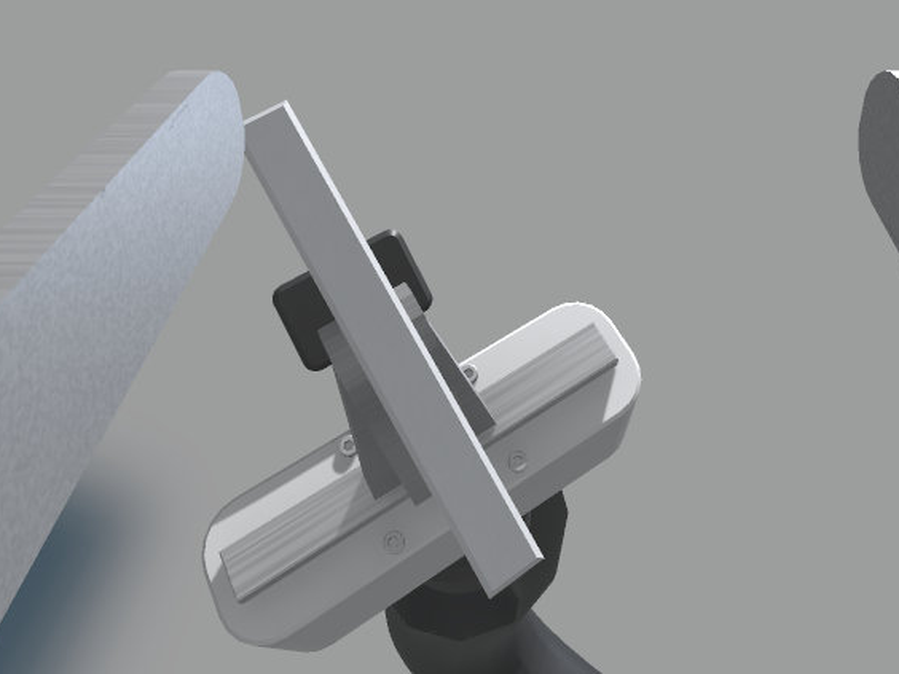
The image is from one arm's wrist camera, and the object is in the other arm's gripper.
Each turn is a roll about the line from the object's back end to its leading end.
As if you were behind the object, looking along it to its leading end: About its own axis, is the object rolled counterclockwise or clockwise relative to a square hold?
Clockwise
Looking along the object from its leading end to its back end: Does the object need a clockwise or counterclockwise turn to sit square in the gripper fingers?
Clockwise
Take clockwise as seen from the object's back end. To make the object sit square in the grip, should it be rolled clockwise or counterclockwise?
Counterclockwise
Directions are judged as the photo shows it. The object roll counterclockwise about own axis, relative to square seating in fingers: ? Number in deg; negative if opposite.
2
